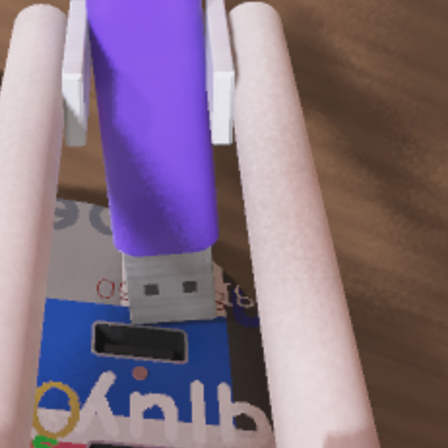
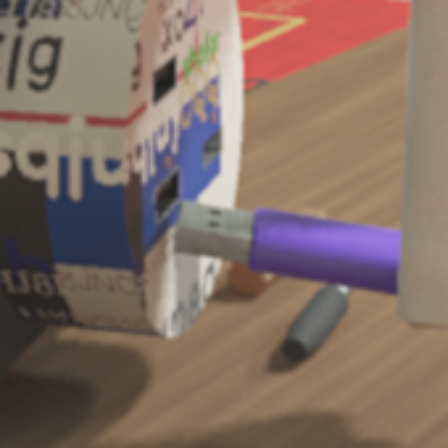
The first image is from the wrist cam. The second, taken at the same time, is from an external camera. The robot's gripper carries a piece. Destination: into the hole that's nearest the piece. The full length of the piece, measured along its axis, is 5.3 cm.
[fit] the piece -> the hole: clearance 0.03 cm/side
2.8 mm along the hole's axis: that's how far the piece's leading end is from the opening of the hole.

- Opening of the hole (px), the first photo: [139, 342]
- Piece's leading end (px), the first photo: [173, 312]
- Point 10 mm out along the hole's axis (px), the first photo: [150, 291]
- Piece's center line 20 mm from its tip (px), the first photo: [161, 189]
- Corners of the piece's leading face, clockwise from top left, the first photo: [131, 305], [214, 299], [217, 319], [130, 325]
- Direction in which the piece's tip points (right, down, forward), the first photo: [0.09, 0.93, 0.35]
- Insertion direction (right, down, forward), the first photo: [-0.14, 0.85, 0.51]
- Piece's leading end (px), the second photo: [176, 225]
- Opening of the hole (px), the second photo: [167, 194]
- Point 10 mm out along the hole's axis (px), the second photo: [227, 198]
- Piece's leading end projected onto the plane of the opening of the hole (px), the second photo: [160, 224]
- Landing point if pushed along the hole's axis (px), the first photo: [170, 325]
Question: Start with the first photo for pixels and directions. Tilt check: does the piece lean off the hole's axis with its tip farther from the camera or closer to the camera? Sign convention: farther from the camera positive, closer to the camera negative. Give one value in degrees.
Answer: -8
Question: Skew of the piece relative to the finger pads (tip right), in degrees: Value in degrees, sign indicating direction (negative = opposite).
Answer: 4
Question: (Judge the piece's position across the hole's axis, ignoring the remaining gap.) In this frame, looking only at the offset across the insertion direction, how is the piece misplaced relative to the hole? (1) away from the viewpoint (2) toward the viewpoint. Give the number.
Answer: 1
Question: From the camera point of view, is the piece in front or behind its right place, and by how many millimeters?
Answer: Behind, 4.2 mm
